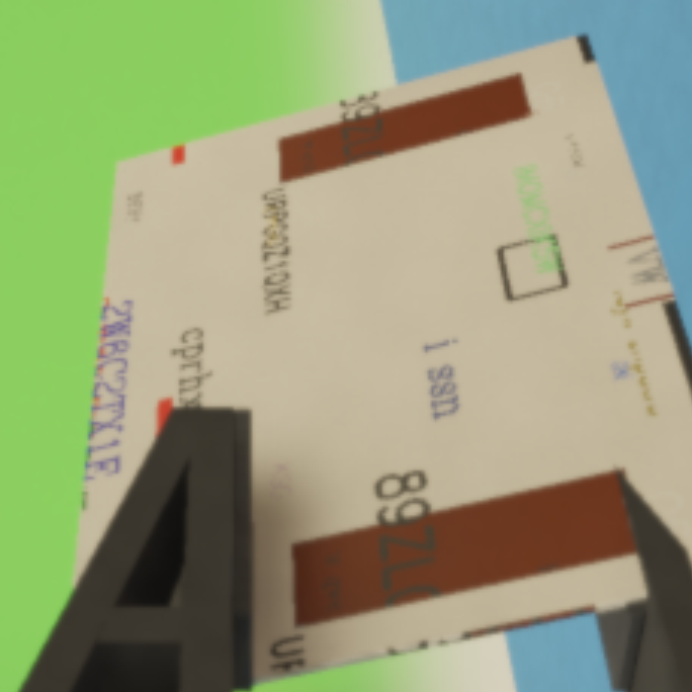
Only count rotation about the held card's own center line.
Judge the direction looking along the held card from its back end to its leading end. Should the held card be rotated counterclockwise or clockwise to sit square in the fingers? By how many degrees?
Clockwise, 17°
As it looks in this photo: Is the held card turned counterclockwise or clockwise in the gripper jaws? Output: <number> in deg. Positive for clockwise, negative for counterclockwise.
-17
